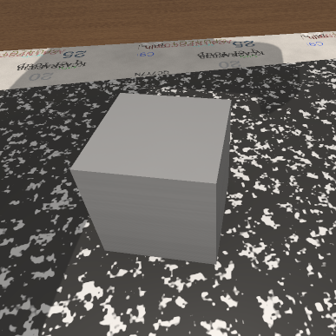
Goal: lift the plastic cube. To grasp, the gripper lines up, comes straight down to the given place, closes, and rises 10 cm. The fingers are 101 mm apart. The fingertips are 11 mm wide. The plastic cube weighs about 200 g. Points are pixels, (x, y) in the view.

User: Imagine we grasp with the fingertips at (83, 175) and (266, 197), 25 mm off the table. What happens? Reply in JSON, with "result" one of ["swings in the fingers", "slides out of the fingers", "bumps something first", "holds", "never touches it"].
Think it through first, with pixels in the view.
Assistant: Way in: clear.
The fingers overlap it by 36 mm from their tips.
Width at the pads: 60 mm
Once gripped, the pads press on it head-on.
Weight: about 200 g
Center of mass: (167, 176), 2 mm horizontally from the middle of where it's gripped
The pads can hold that.
Answer: {"result": "holds"}
